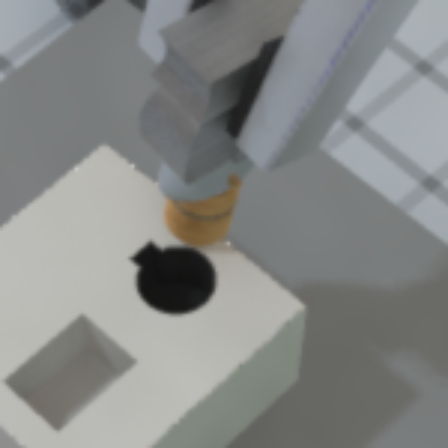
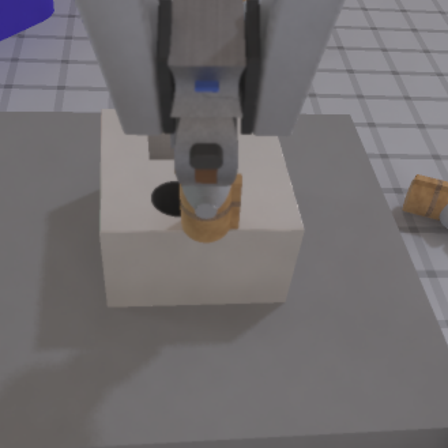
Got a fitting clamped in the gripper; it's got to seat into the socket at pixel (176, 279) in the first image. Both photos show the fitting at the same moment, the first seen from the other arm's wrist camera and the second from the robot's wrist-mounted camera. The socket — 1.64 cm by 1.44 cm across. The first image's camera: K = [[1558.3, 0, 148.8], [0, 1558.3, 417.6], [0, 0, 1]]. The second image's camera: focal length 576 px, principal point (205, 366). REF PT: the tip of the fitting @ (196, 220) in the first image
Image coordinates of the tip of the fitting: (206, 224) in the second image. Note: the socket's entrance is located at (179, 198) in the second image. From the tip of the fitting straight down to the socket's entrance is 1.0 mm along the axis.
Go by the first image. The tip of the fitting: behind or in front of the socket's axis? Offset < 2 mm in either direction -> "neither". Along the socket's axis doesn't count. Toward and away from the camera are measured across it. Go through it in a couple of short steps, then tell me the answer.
The first image: leading end at (196, 220), socket at (176, 279)
The second image: leading end at (206, 224), socket at (179, 198)
Let g be the gap along the axis, d the offset away from the first image's camera, and s the offset to the right in the first image
s ≈ 3.9 mm
In the first image it looks 11.1 mm out along the axis: 0.53 g + 0.85 d - 0.01 s = 11.1
In the second image it looks -6.1 mm out along the axis: 0.78 g - 0.4 d - 0.48 s = -6.1
Solving: g = 1.0 mm, d = 12.5 mm
So: behind
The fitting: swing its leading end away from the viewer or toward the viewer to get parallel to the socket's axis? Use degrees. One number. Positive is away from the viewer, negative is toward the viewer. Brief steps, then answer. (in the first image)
If it were straight, the fitting would be seen about 34° from end-on
It's seen about 37° from end-on
Its upper end leans 37 - 34 = 3° away from the viewer, so its leading end points toward the viewer
So: 3
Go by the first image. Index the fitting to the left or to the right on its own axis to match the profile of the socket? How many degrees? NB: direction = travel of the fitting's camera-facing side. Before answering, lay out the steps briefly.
Across its leading end, its midline runs from (173, 195) to (220, 245)
Matched to the socket, that would run from (170, 197) to (223, 243)
So it's rolled about 6° to the left
So: right, 6 degrees
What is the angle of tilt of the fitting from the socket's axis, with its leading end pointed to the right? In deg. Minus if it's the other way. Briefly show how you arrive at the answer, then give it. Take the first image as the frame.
Leading end at (196, 220)
50 mm back along its center line: (241, 34)
If it were straight, that would be at (197, 41)
The difference has a component of 44.0 px to the right
At about 6.27 px/mm, that's 44.0 / 6.27 = 7.0 mm
Its upper end leans asin(7.0 / 50) = 8° that way, so its leading end points to the left
So: -8
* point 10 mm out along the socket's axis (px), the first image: (175, 250)
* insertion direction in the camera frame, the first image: [0.03, 0.45, 0.89]
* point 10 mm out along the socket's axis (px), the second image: (180, 166)
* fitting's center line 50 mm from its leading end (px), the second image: (207, 33)
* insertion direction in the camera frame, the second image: [-0.07, 0.58, 0.81]
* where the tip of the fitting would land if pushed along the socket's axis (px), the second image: (205, 227)
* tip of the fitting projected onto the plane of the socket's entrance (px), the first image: (196, 223)
